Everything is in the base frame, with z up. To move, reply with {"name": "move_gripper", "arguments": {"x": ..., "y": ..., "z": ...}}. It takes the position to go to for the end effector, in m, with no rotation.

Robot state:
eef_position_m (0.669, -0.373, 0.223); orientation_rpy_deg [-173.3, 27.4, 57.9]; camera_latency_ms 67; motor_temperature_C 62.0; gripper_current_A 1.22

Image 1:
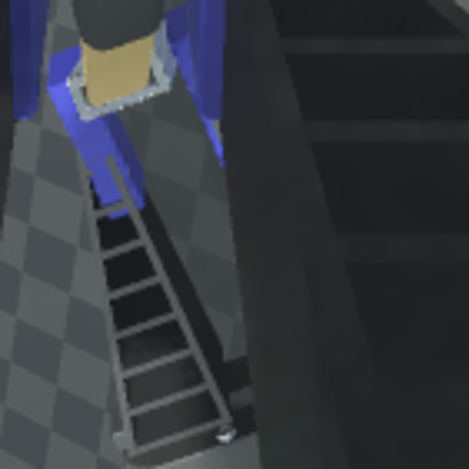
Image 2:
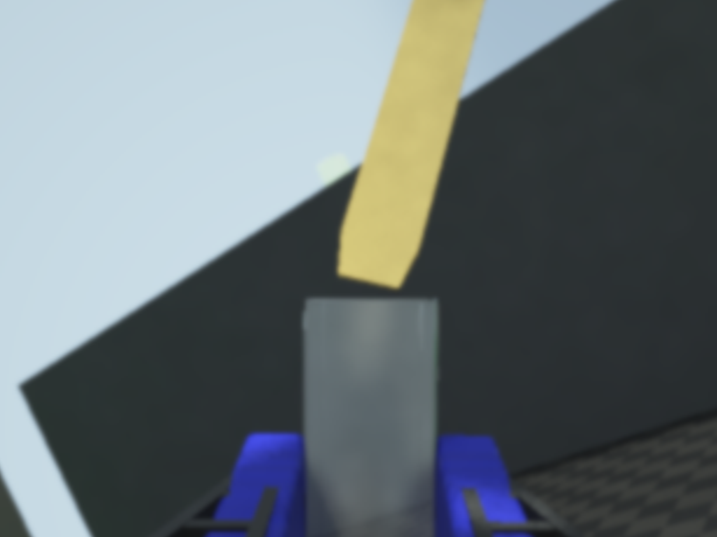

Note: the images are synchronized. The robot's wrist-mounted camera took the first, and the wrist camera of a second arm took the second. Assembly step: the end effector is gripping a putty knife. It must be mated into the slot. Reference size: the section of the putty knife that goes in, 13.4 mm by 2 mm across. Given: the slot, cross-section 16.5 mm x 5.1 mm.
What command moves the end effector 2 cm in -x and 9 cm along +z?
{"name": "move_gripper", "arguments": {"x": 0.649, "y": -0.373, "z": 0.313}}
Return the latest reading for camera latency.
67 ms
